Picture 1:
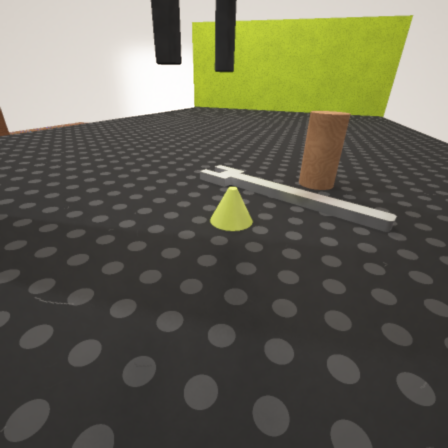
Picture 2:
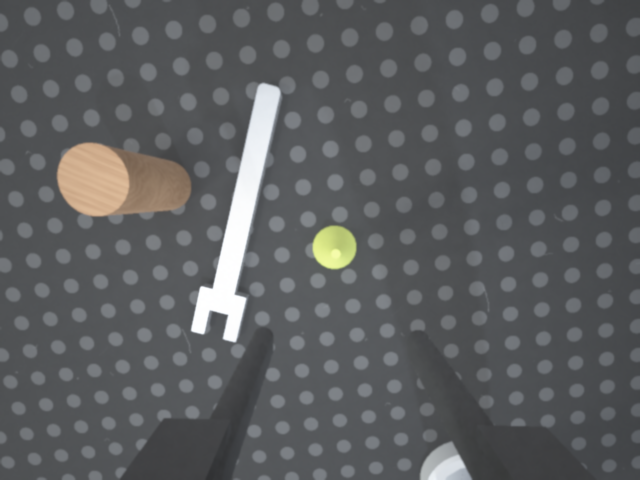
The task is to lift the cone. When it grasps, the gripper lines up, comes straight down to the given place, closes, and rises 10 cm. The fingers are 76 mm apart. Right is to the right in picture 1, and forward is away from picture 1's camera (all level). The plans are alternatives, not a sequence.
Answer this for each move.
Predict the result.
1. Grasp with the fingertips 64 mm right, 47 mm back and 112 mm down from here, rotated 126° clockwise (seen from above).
A finger hits the cone on the way in.
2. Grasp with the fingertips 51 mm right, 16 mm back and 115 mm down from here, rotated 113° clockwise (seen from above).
It slips out as the fingers close.
